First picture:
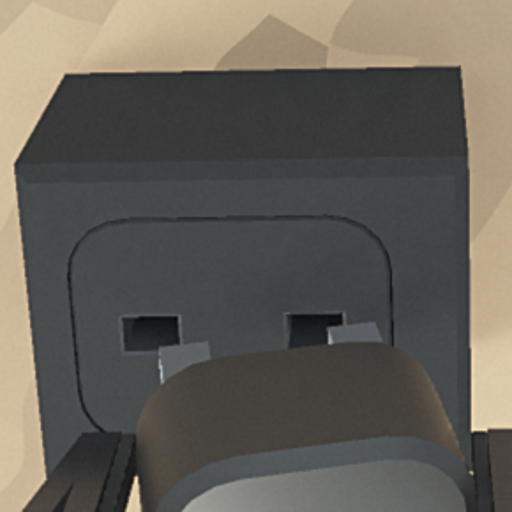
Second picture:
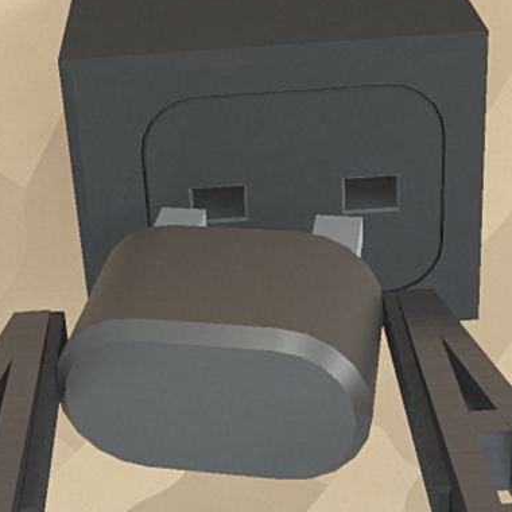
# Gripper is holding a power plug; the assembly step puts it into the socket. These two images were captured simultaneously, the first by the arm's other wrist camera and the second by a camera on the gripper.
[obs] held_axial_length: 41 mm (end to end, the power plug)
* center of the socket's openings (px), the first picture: [232, 333]
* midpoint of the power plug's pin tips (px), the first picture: [268, 346]
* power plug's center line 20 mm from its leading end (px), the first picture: [290, 431]
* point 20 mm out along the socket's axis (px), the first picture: [215, 418]
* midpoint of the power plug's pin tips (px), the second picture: [261, 222]
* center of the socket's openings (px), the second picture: [294, 199]
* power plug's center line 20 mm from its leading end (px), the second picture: [238, 303]
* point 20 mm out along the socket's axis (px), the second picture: [308, 275]
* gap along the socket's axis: 4.6 mm
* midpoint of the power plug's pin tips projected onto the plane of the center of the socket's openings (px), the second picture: [259, 206]
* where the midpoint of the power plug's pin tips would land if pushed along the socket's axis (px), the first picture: [271, 327]
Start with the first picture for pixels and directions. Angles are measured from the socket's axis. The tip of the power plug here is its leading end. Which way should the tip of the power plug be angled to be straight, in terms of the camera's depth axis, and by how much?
Toward the camera, 2.5°
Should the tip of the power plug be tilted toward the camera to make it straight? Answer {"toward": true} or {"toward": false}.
{"toward": true}
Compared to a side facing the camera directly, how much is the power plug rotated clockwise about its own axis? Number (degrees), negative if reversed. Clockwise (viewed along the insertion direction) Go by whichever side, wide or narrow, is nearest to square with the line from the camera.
10.3
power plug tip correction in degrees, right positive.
11.9
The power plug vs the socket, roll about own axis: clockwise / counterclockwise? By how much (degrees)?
0.5° clockwise
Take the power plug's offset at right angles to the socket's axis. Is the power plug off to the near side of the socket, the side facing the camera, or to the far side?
near
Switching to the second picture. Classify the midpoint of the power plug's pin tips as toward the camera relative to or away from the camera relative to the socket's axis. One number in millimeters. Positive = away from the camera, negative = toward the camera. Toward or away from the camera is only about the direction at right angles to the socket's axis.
0.3
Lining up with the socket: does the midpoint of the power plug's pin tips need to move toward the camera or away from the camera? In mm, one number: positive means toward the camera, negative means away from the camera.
0.3
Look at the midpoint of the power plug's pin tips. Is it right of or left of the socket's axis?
left
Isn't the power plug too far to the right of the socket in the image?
No
